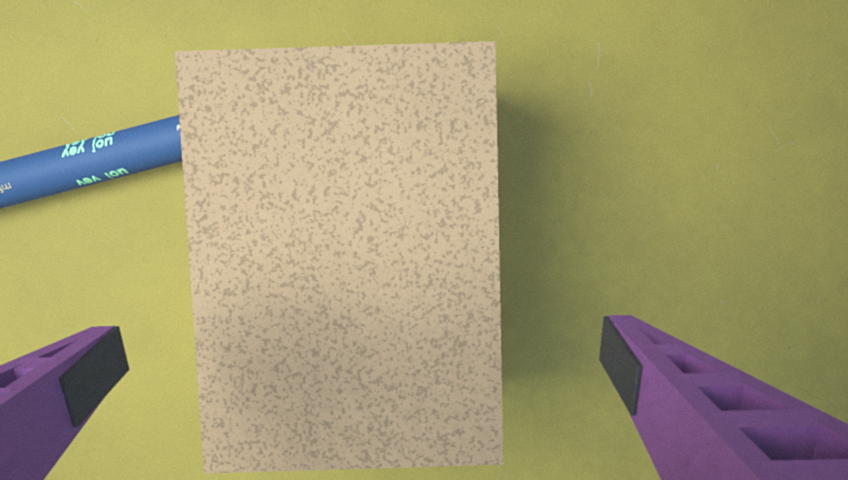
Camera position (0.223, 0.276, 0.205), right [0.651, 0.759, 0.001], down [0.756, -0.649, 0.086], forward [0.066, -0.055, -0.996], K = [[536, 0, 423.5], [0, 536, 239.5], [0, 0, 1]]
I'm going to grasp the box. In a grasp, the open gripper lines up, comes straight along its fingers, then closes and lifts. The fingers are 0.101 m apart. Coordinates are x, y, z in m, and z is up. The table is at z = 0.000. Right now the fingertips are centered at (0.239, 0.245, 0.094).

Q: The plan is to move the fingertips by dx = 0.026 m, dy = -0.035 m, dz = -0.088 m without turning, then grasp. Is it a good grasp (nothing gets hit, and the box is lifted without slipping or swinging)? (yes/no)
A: yes

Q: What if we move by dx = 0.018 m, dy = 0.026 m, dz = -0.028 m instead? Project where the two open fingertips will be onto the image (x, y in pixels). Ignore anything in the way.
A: (304, 303) and (685, 295)

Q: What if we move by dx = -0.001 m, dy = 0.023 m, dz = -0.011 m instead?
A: (220, 265) and (660, 256)
